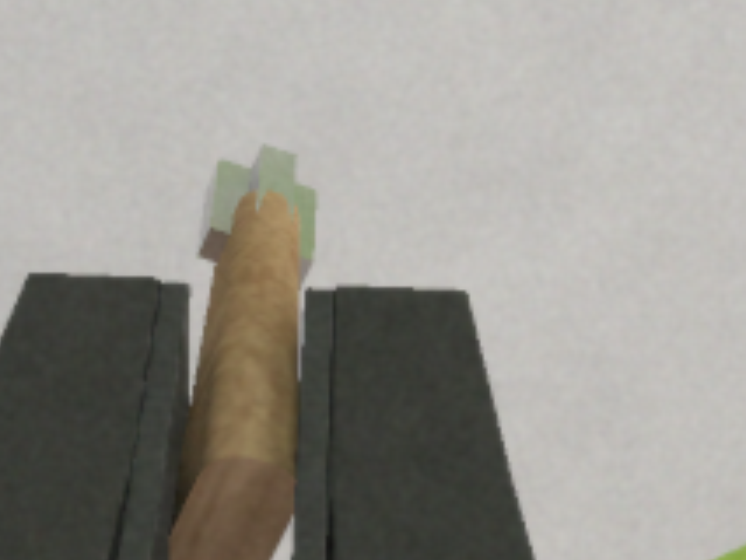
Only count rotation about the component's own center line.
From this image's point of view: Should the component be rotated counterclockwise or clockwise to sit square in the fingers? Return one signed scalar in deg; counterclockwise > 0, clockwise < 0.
19
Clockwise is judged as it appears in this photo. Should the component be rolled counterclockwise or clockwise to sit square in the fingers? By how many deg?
Counterclockwise, 19°
